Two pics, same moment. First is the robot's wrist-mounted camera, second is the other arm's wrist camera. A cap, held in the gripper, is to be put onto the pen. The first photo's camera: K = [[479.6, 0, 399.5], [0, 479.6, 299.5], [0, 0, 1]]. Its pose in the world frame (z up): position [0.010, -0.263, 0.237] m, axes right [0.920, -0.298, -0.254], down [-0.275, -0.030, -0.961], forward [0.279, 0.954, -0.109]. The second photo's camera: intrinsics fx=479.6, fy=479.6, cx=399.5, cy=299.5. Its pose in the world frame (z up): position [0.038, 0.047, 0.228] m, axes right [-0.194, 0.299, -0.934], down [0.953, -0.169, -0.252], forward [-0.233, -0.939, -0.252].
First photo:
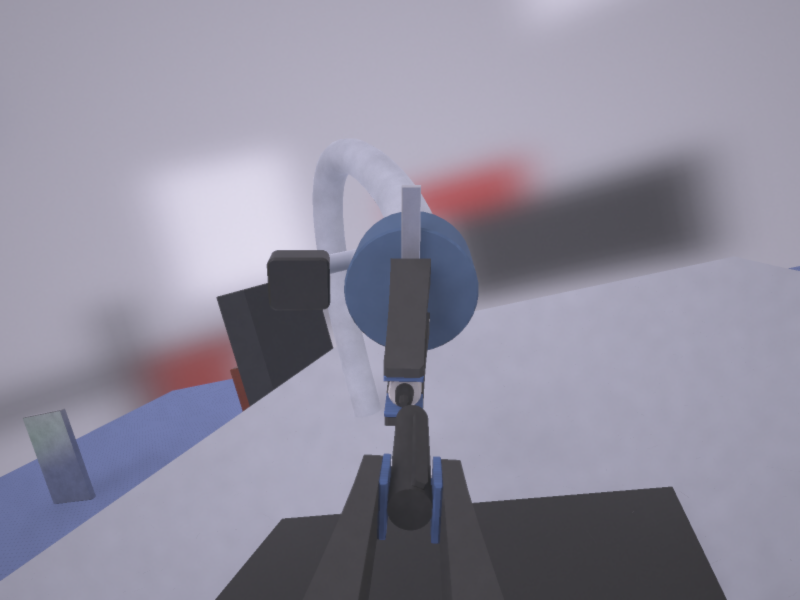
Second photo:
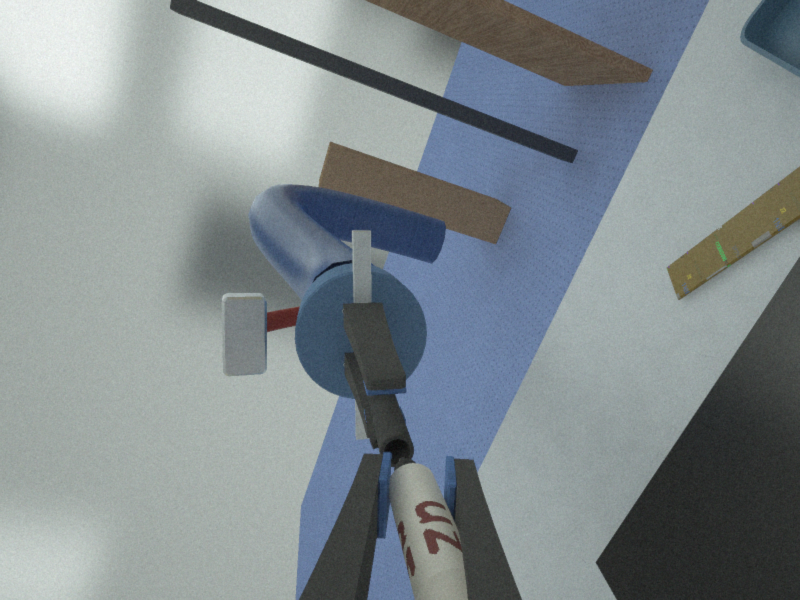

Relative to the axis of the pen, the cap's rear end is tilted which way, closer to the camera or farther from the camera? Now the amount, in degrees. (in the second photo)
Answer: 1.2 degrees farther
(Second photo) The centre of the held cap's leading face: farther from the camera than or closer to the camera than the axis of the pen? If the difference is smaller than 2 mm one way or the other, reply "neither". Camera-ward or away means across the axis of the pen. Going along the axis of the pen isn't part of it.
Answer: Farther
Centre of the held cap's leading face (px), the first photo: [412, 419]
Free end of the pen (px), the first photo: [403, 404]
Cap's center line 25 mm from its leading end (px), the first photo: [411, 456]
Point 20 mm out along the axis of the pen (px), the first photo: [400, 427]
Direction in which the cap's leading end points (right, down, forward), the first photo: [0.04, -0.20, 0.98]
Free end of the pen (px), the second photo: [402, 460]
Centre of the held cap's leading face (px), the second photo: [397, 451]
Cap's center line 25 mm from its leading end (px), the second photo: [388, 419]
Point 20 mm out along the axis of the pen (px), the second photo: [392, 430]
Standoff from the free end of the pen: 12 mm
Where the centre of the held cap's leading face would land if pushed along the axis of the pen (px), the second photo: [403, 471]
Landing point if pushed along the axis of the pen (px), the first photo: [412, 406]
